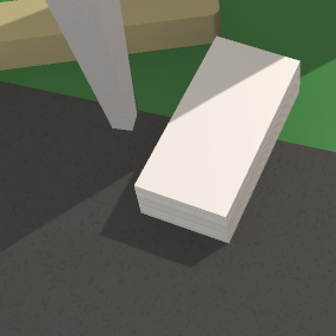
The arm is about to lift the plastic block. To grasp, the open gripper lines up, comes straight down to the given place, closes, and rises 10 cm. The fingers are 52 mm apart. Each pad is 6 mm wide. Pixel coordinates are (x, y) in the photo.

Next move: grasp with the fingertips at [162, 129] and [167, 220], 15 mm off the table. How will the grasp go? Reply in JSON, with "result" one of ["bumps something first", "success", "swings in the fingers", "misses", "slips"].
{"result": "slips"}
